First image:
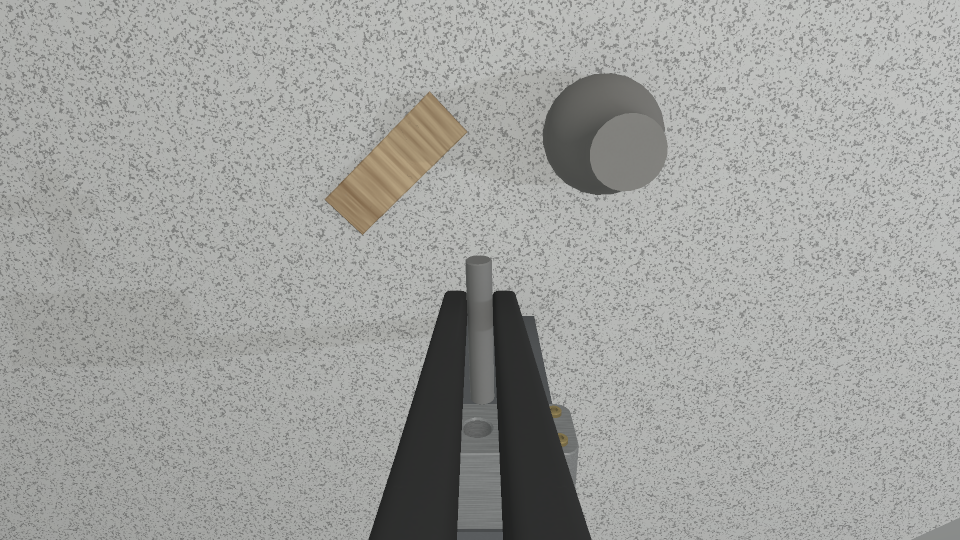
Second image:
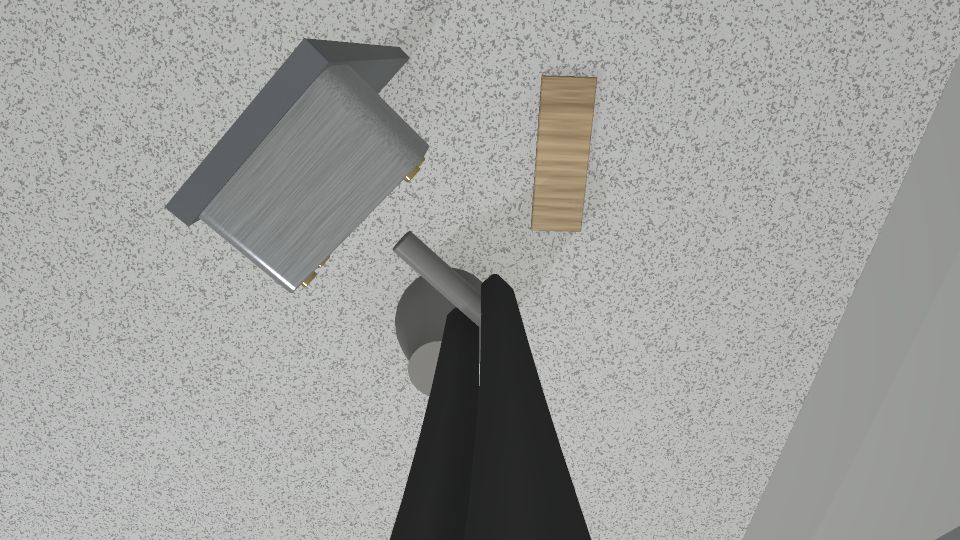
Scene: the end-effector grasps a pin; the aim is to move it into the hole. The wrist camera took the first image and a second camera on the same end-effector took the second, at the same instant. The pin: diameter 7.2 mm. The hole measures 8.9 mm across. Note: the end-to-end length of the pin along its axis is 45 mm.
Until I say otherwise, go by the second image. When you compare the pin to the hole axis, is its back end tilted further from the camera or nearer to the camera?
nearer

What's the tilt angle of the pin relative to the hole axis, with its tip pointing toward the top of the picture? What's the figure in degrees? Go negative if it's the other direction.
-1

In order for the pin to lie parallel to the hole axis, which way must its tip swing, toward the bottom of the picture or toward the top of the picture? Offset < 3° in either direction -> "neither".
neither
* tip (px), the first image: (482, 397)
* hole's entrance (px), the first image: (477, 427)
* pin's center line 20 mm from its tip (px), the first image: (480, 340)
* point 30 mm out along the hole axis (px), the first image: (477, 342)
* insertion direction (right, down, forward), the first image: [0.00, 0.93, 0.37]
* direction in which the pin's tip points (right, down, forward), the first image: [0.02, 0.92, 0.39]
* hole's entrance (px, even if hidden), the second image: (373, 206)
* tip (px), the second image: (400, 240)
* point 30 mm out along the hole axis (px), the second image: (454, 281)
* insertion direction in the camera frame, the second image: [-0.70, -0.66, -0.26]
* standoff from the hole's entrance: 11.3 mm
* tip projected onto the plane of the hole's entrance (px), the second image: (369, 211)
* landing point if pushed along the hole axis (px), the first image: (482, 428)
